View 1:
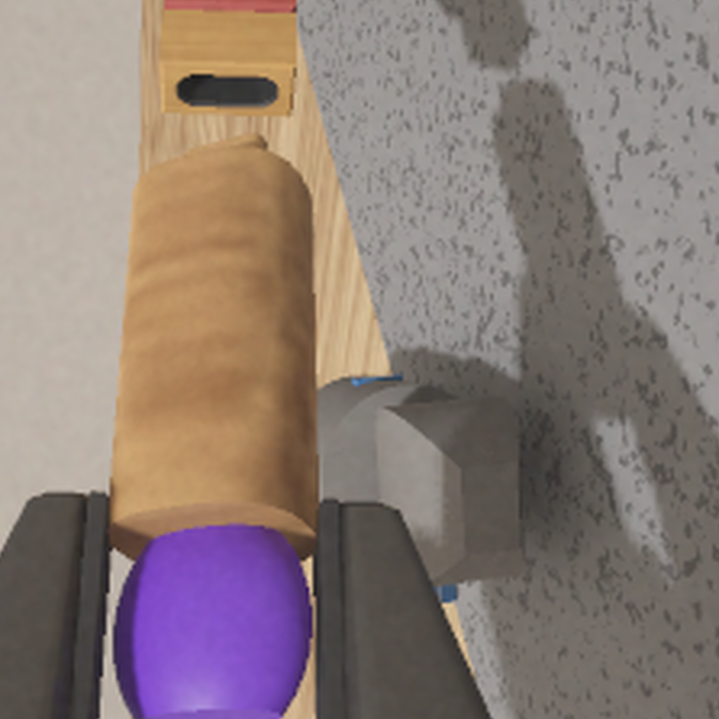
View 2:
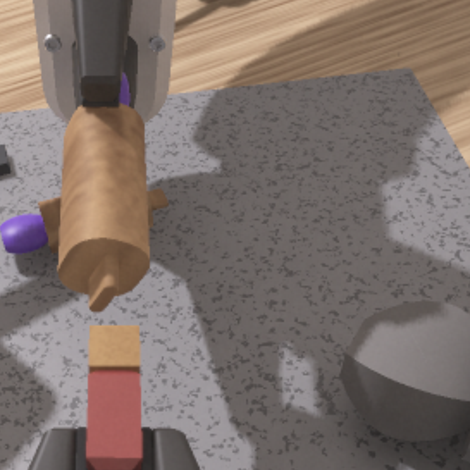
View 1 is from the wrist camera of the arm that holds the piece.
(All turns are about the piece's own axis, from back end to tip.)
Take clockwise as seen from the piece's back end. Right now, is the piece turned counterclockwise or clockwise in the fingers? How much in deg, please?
Counterclockwise, 25°
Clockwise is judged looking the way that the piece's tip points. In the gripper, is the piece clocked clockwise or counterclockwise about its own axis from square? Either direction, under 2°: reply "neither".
Counterclockwise
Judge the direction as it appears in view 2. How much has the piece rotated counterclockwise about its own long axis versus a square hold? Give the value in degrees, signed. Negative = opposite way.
-25
